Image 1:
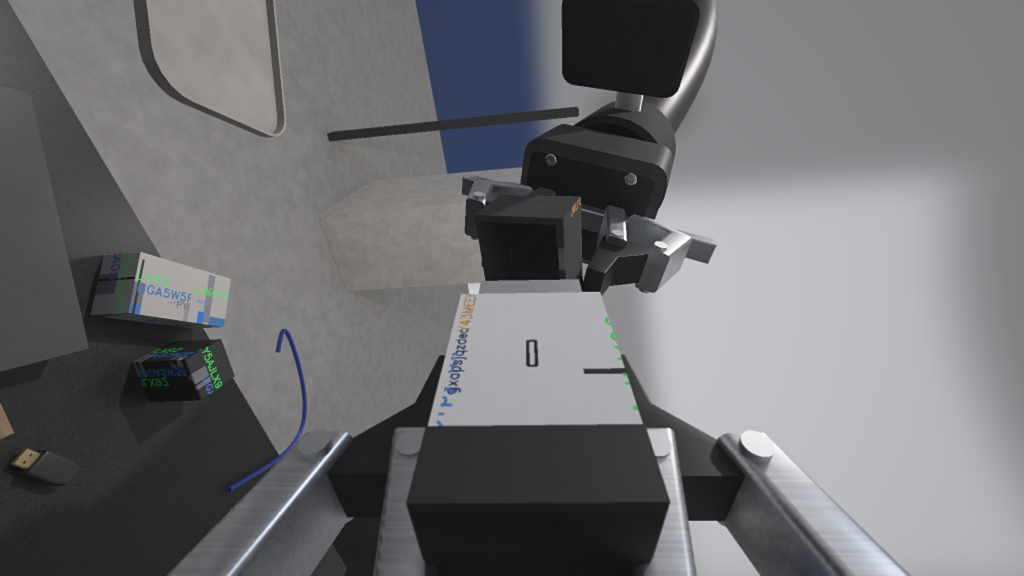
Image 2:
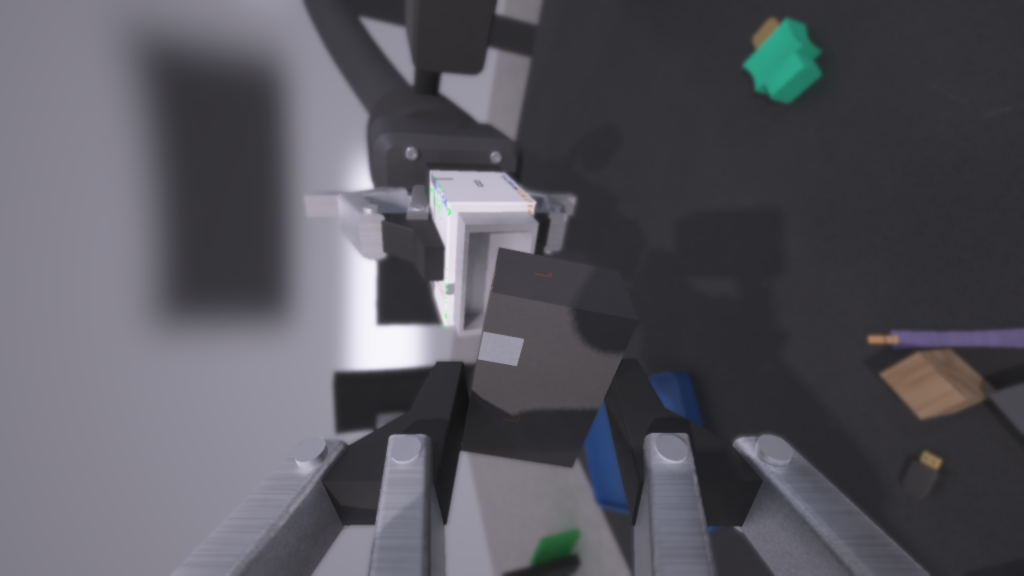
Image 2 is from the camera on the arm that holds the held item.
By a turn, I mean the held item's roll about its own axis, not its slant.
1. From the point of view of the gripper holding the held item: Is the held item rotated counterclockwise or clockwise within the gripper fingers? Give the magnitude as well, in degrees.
14 degrees clockwise
